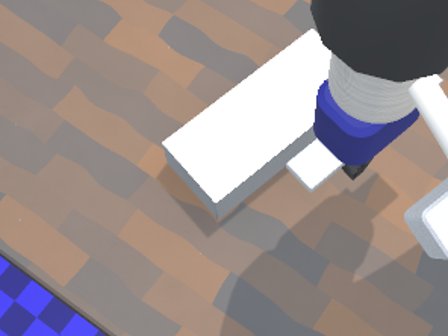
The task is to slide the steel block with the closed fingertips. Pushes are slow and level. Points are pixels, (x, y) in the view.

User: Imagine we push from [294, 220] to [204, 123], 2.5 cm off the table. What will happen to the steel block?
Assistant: It slides, and turns clockwise by about 40° (seen from above).
